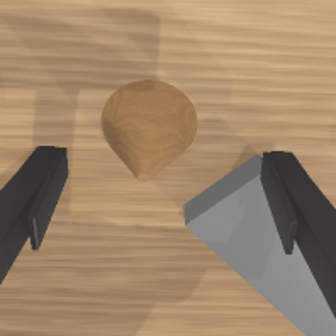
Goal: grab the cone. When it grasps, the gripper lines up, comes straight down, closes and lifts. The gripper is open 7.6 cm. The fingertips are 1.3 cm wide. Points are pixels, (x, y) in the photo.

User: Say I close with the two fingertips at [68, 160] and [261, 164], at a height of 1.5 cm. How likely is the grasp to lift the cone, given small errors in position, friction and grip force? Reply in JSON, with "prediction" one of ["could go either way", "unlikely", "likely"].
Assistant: {"prediction": "could go either way"}
